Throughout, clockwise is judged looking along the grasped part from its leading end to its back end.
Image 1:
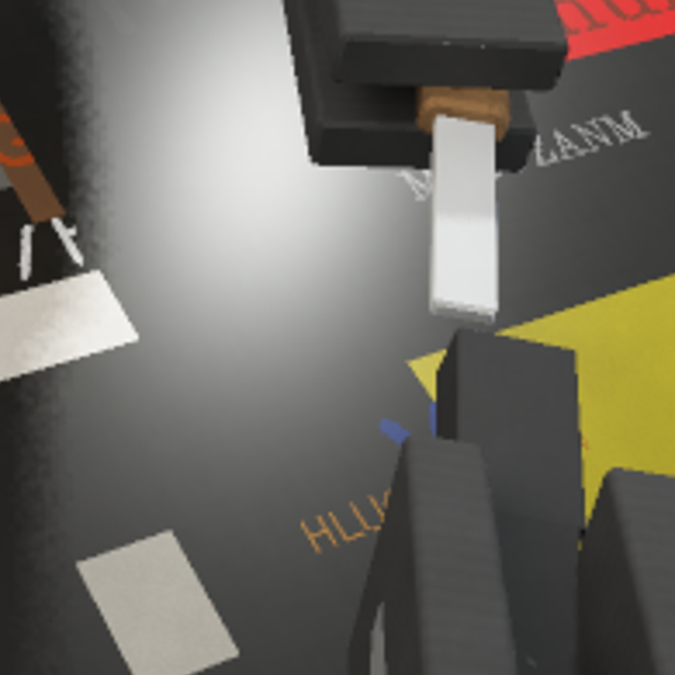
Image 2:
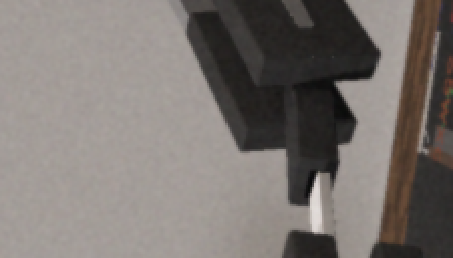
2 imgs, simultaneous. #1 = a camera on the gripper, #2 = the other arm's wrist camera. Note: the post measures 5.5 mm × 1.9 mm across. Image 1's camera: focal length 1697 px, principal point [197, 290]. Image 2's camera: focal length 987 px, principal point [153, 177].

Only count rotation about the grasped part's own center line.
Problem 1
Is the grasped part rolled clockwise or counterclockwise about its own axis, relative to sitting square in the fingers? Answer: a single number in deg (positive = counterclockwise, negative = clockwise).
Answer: +3
